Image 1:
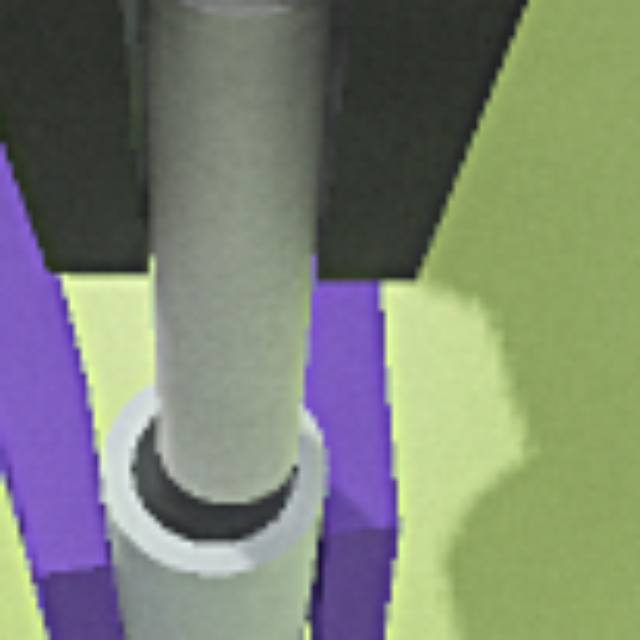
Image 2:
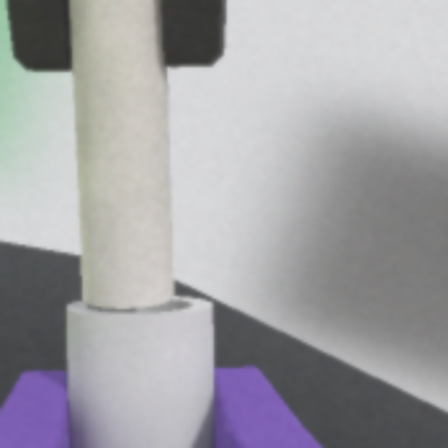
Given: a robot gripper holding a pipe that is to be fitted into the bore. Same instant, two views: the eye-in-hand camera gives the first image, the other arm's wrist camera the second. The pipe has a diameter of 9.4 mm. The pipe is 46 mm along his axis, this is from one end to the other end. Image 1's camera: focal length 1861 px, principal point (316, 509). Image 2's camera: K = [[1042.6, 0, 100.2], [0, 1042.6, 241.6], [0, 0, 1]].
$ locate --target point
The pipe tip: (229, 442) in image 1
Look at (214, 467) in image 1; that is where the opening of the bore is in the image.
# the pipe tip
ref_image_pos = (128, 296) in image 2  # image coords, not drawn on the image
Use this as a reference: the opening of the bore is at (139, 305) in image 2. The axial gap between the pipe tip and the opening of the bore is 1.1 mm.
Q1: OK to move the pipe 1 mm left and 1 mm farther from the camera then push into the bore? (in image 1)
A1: No. That move goes the wrong way. Swing the pipe's back end 7° closer to the camera, pivoting on its tip. Shift the pipe 1 mm left and 1 mm closer to the camera. Then push it straight in.

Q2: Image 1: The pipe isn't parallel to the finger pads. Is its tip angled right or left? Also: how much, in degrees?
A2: 0°
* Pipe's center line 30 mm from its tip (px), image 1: (235, 154)
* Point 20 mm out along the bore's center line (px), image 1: (215, 330)
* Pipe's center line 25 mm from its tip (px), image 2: (119, 51)
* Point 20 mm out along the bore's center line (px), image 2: (135, 113)
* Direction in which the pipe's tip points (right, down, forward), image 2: [0.04, 0.98, 0.19]
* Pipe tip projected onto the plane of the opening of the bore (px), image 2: (128, 307)
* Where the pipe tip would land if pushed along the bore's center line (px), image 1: (228, 449)
